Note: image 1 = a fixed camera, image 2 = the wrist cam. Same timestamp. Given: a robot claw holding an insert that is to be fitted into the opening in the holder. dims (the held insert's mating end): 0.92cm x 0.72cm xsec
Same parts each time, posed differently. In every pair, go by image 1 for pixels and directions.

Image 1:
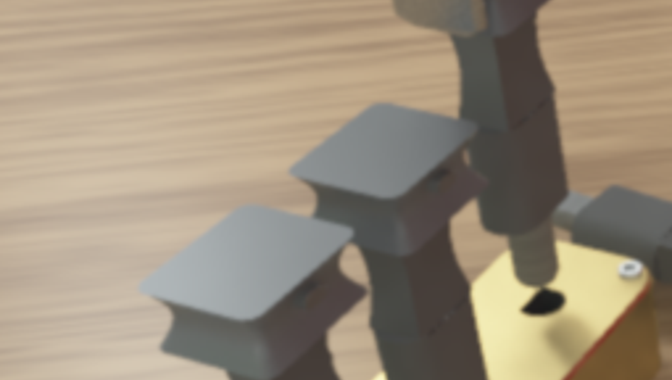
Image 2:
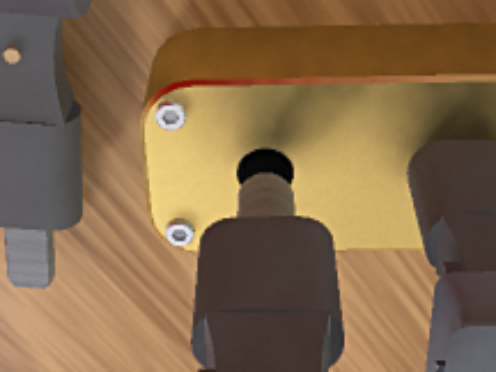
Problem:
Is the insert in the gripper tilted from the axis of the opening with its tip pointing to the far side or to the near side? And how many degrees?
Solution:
0°
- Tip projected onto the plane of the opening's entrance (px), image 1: (541, 302)

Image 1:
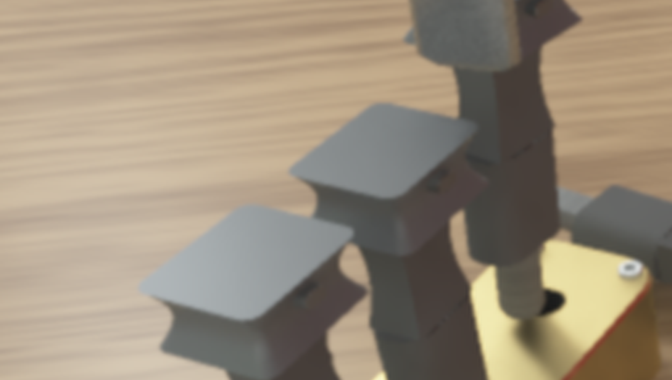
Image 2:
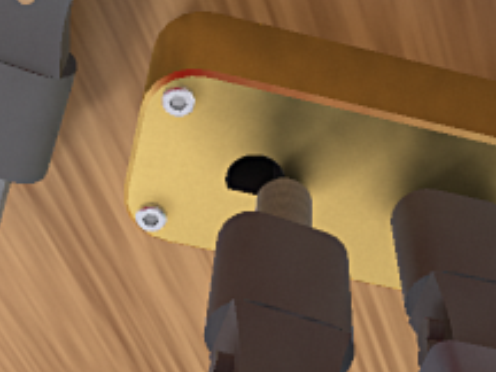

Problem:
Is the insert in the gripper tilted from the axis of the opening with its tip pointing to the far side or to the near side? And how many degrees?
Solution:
0°
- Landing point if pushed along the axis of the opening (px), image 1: (522, 315)
